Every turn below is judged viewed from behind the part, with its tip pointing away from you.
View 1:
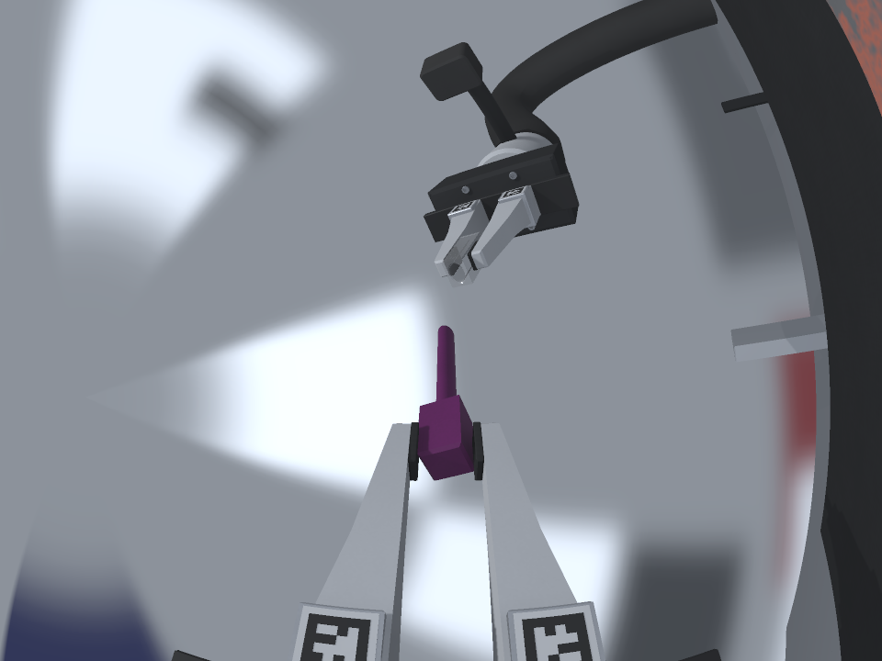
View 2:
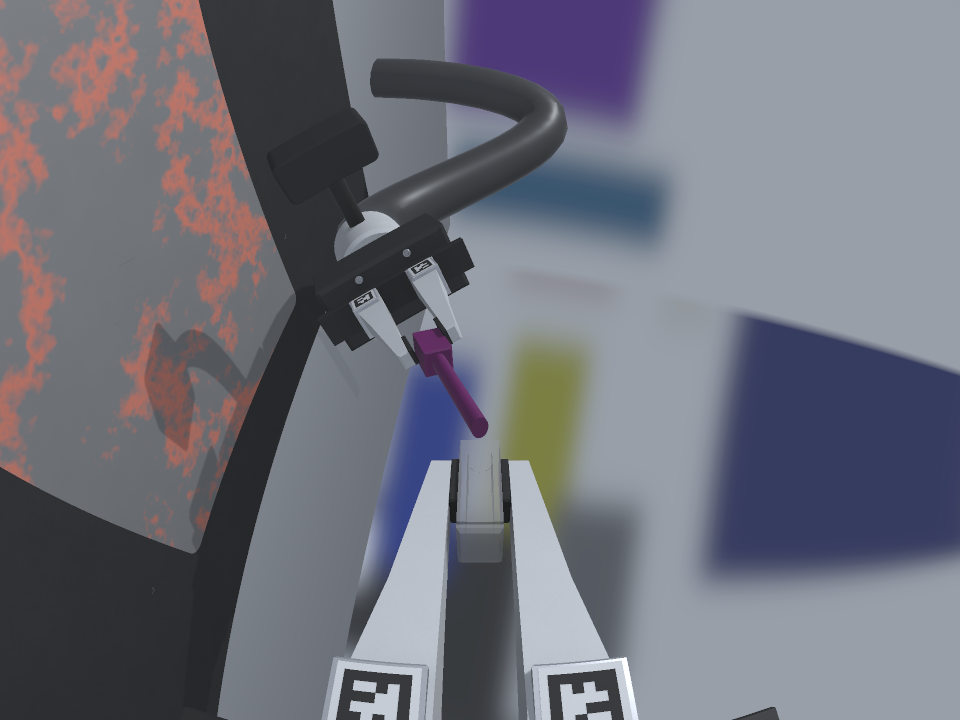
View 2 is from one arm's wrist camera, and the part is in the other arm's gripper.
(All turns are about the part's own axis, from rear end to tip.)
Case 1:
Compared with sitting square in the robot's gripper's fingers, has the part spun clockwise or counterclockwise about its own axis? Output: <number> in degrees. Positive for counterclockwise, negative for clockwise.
+20
